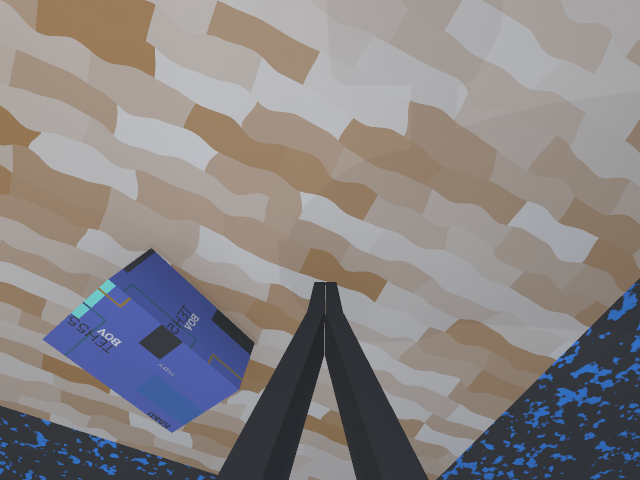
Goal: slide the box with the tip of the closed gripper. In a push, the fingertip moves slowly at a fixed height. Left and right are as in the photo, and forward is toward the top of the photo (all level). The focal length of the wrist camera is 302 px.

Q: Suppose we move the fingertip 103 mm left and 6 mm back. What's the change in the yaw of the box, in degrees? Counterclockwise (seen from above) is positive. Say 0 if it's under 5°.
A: 35
